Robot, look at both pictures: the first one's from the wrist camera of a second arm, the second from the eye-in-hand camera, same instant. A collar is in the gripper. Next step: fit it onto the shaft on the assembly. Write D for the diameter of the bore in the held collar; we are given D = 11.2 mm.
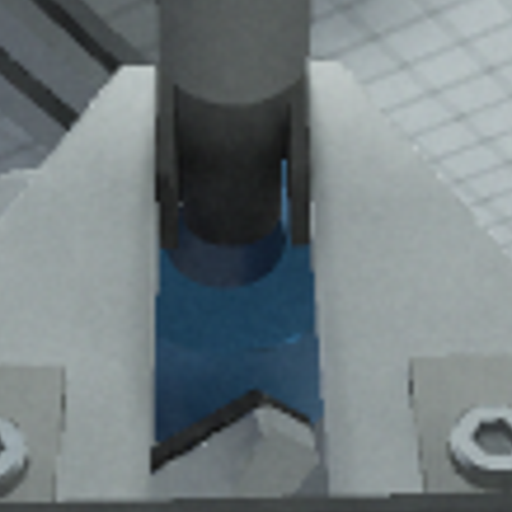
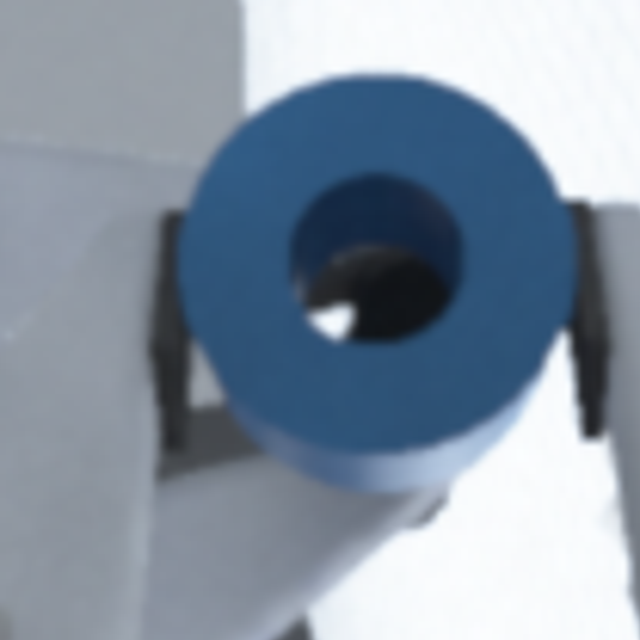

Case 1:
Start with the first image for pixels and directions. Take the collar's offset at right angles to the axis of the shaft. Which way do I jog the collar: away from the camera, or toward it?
away
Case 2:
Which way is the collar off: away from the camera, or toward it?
toward
